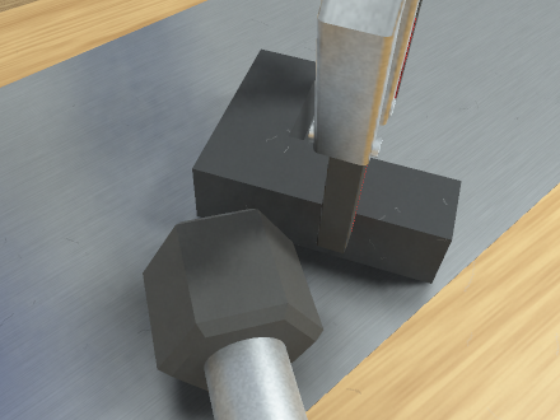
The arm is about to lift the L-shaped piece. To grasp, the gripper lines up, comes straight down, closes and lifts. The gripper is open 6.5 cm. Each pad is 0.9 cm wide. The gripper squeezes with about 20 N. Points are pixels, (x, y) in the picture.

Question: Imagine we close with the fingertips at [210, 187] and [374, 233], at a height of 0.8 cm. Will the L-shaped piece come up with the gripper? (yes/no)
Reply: no
